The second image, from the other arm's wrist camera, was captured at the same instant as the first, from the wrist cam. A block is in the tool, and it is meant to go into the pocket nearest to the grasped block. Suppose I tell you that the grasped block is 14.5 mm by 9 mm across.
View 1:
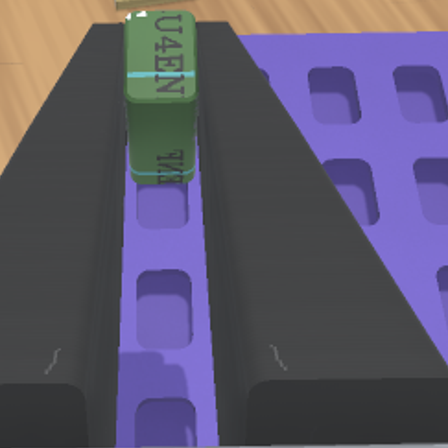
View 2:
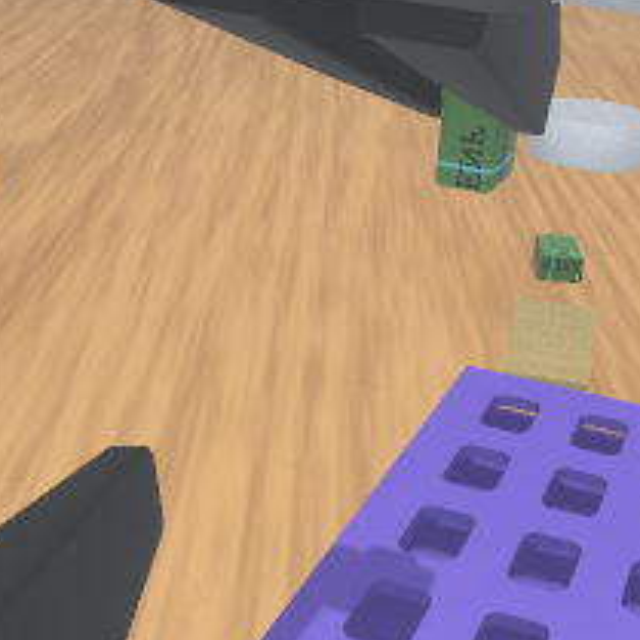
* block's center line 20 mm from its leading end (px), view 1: (160, 55)

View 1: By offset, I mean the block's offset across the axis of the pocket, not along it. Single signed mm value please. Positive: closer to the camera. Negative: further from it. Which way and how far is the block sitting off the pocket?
1.1

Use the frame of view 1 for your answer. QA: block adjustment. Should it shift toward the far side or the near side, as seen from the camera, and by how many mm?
Far side, 1.1 mm
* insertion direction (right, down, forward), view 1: [0.01, 0.59, 0.81]
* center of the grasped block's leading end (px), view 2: (474, 178)
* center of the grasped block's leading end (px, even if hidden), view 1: (162, 140)
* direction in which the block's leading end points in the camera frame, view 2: [-0.09, 0.83, 0.55]
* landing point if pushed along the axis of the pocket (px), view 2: (436, 535)
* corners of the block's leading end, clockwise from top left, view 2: (435, 184), (462, 163), (511, 172), (487, 194)
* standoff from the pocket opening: 67.1 mm
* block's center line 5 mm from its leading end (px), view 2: (478, 144)
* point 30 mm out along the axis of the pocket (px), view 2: (452, 390)
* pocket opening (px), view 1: (164, 308)
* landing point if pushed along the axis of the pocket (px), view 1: (164, 313)
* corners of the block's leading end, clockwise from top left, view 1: (133, 101), (189, 101), (192, 182), (133, 183)
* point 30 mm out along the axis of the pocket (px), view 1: (163, 245)
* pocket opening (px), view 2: (437, 532)

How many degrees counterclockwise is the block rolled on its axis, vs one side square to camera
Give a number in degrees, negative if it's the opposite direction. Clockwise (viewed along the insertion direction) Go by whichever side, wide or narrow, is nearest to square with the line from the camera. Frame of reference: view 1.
0.1
